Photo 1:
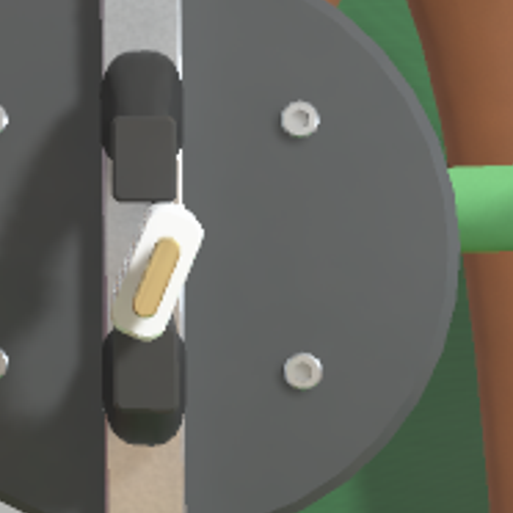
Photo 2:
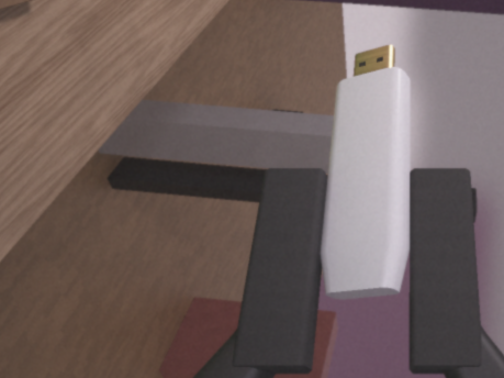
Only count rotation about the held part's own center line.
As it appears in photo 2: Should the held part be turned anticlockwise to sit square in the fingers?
No

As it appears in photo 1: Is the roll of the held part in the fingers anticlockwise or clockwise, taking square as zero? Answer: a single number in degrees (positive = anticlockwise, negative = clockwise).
-22

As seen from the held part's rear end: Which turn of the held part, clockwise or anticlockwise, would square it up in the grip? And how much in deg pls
22 degrees clockwise
